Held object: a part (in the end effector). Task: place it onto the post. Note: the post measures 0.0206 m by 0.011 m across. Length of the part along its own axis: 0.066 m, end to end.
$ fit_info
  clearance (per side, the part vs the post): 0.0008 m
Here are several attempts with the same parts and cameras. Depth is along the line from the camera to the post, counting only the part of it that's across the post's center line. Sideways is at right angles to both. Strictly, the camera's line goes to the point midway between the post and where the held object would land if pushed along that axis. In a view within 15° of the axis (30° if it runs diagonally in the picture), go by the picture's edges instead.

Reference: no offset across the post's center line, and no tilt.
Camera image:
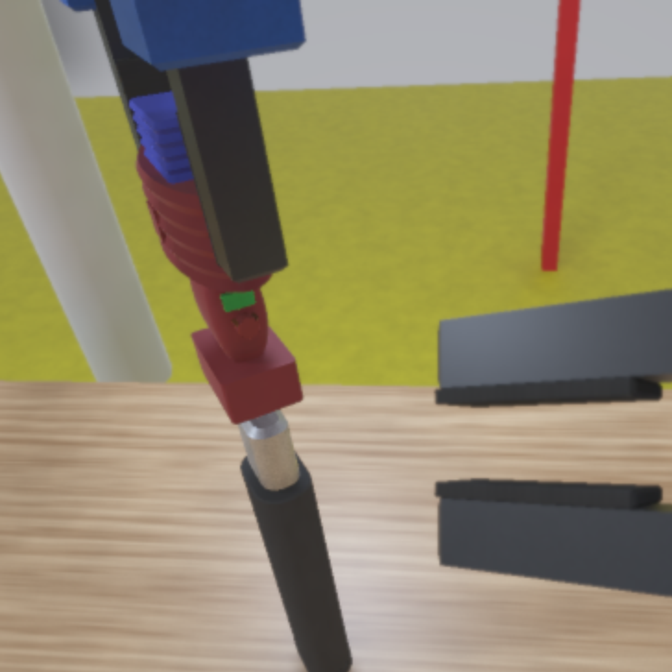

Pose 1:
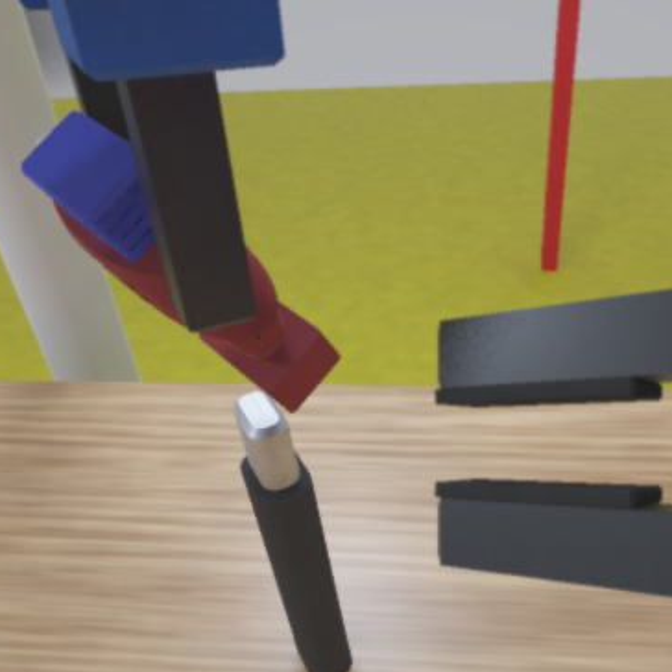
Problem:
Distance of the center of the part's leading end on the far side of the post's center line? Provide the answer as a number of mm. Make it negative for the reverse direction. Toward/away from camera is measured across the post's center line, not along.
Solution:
-3.9
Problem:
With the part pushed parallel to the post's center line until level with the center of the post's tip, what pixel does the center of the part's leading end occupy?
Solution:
[293, 410]
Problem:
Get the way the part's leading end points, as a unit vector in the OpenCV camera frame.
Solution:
[0.29, 0.36, 0.89]
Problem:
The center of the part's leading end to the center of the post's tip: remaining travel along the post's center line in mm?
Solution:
16.2 mm

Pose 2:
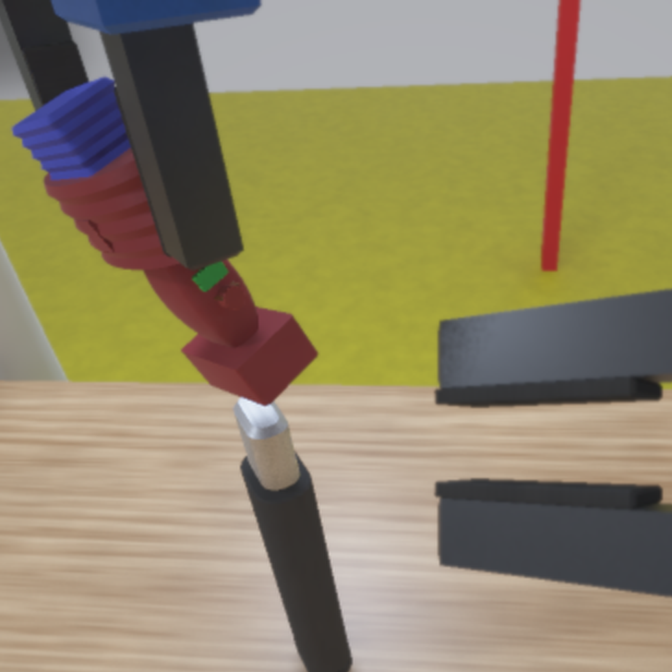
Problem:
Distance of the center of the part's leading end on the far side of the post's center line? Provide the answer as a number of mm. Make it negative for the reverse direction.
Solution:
-5.9
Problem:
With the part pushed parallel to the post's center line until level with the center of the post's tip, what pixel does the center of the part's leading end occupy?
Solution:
[275, 419]
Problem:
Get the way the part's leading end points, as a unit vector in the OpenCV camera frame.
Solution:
[0.40, 0.65, 0.64]
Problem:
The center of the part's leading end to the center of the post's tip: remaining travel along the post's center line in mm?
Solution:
15.3 mm

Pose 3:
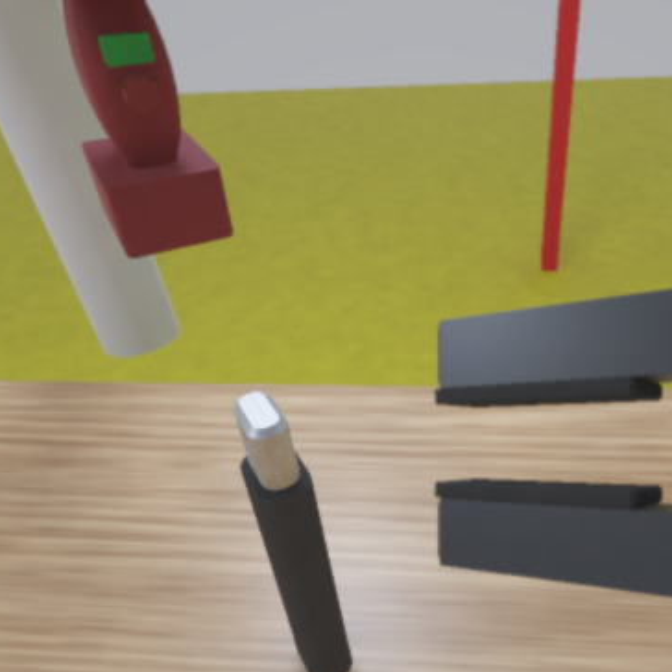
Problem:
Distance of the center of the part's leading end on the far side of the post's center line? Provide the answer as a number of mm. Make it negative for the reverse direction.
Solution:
-15.8
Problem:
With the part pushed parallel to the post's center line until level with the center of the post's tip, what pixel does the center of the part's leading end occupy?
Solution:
[238, 453]
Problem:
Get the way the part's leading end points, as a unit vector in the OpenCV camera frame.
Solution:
[0.02, 0.75, 0.66]
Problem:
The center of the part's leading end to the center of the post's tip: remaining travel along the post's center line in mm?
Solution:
58.0 mm
